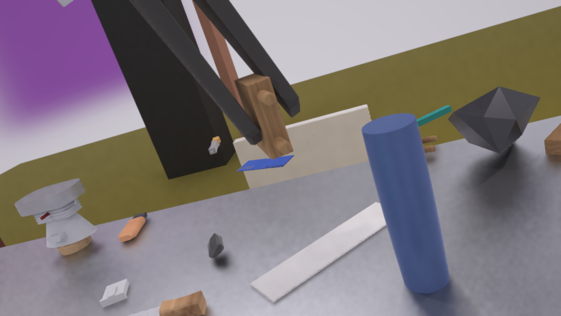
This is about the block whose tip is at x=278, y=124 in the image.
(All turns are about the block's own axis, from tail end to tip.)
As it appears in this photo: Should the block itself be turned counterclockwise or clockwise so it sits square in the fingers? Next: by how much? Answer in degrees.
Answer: counterclockwise, 16.0 deg
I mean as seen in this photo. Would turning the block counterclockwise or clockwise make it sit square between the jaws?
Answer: counterclockwise
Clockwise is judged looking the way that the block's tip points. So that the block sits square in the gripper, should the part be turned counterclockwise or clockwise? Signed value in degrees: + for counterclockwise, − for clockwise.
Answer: -16.0
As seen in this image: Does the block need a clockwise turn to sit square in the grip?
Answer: no
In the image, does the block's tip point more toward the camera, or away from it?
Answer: toward
